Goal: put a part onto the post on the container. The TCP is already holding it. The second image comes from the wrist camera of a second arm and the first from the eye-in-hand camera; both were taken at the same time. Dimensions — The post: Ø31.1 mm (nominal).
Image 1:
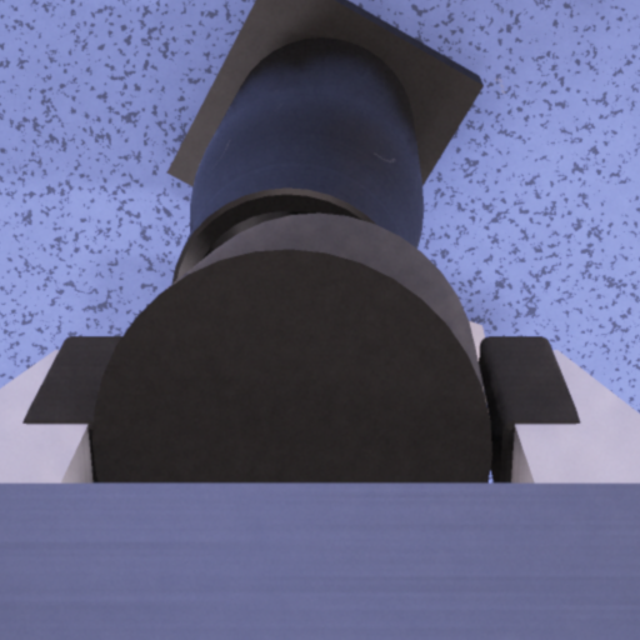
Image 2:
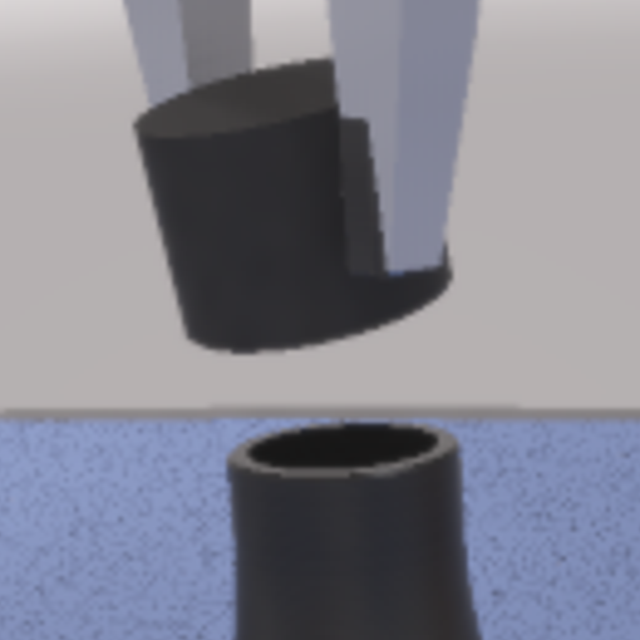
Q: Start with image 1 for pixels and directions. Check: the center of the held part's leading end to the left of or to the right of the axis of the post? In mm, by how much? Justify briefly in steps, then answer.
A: Leading end at (318,370), post at (290,305)
Gap along the axis ≈ 18.7 mm
Pushed straight on, it lands at (324,308)
Its miss has a component of 34.9 px right
Scale that way ≈ 7.75 px/mm
Offset = 34.9 / 7.75 = 4.5 mm
Answer: right, 4.5 mm
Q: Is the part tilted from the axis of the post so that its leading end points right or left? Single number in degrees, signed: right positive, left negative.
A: 4
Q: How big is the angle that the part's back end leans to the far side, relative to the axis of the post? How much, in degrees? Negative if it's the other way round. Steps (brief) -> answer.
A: If it were straight, the part would be seen about 25° from end-on
It's seen about 15° from end-on
Its back end leans 25 - 15 = 10° to the near side, so its leading end points to the far side
Answer: -10
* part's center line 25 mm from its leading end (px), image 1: (294,435)
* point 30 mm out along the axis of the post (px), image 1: (270,411)
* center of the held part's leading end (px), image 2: (318,302)
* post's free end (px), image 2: (343,446)
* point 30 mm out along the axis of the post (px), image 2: (327,221)
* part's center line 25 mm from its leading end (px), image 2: (277,122)
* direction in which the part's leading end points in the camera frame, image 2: [0.21, 0.85, 0.48]
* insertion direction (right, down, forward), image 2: [0.07, 0.93, 0.36]
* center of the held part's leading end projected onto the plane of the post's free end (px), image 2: (328,440)
